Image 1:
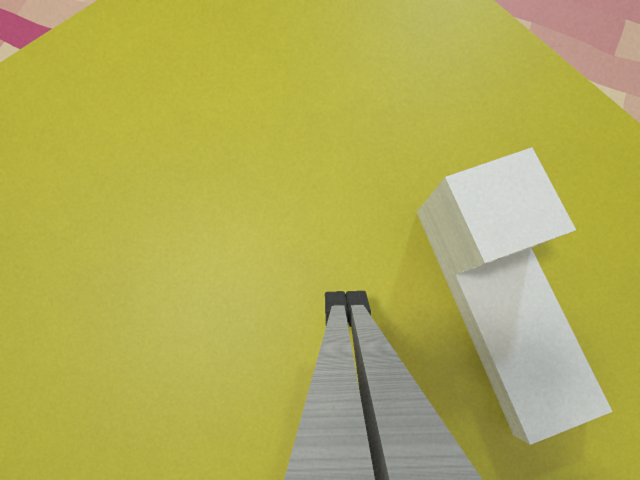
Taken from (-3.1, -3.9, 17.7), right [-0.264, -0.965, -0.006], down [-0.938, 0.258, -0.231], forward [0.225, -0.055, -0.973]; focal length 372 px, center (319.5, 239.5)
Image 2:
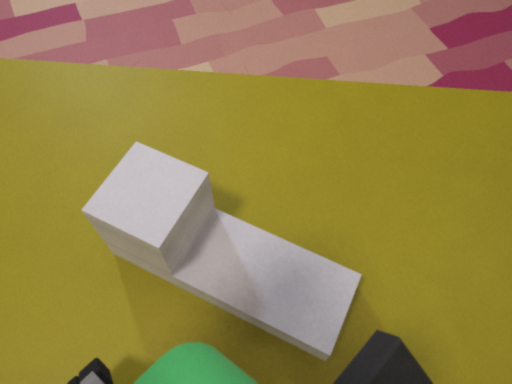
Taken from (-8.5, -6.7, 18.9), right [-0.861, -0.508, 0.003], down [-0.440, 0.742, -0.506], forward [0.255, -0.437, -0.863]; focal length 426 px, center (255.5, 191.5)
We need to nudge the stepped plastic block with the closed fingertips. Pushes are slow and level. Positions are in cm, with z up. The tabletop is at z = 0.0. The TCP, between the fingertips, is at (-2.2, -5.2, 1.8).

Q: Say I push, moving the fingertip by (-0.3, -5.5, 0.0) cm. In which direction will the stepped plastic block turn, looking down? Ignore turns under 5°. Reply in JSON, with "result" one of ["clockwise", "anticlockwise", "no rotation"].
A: {"result": "no rotation"}
